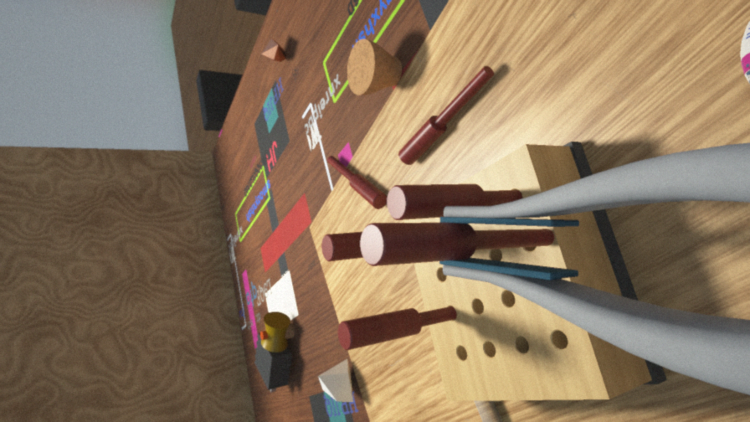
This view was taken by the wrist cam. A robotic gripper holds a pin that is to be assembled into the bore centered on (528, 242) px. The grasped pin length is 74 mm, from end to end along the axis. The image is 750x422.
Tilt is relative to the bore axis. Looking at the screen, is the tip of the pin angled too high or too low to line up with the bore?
Too low

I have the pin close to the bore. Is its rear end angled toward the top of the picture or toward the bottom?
Top

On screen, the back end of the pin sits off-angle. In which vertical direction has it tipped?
Up

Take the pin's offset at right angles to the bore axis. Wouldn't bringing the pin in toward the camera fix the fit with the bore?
No

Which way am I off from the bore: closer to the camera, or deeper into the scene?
Closer to the camera.

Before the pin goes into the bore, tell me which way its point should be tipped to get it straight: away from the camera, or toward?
Toward

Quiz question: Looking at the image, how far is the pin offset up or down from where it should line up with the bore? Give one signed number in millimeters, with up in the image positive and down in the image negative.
+1 mm

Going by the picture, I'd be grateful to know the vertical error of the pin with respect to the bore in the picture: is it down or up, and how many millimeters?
Up, 1 mm
